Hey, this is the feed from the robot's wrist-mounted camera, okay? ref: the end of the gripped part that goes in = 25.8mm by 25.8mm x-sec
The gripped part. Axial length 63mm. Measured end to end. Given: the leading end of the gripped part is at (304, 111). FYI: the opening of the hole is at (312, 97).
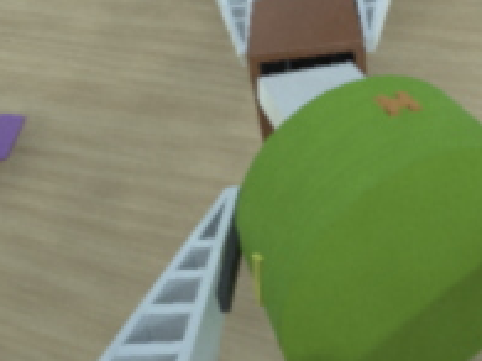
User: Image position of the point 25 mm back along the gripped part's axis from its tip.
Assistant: (342, 163)

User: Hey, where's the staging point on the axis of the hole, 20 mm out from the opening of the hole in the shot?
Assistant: (315, 141)

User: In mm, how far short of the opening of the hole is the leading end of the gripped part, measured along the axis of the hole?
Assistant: 6 mm

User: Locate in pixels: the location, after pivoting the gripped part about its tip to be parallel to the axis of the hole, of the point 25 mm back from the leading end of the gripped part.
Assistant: (307, 172)

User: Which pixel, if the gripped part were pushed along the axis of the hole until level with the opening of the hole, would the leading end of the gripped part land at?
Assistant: (303, 97)

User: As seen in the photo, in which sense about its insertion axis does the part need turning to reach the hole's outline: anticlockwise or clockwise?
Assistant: anticlockwise

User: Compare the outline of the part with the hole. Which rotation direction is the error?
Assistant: Clockwise

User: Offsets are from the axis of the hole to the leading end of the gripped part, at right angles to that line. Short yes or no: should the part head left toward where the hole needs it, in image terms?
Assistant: No

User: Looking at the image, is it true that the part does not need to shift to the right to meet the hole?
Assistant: No

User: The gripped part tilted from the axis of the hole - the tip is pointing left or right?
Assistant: Left

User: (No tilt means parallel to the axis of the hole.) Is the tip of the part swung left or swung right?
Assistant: It's swung left.
